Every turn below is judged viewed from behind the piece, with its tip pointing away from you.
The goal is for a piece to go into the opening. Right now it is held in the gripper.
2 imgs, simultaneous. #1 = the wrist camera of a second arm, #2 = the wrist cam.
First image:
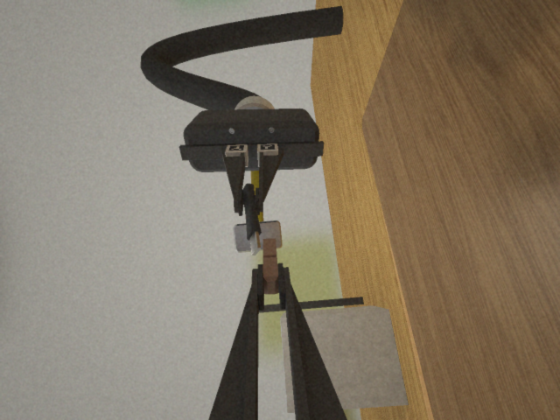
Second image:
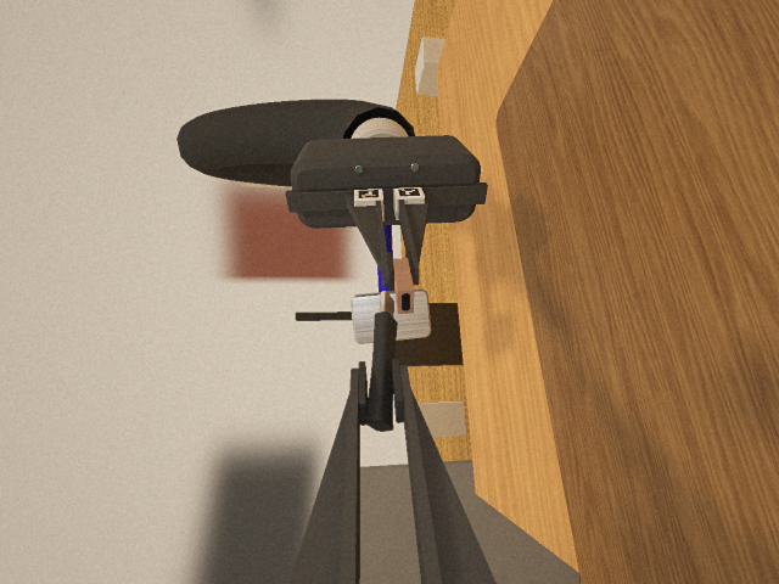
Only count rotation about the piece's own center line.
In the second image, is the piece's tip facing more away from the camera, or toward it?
away
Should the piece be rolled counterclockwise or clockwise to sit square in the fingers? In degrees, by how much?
27.6° clockwise
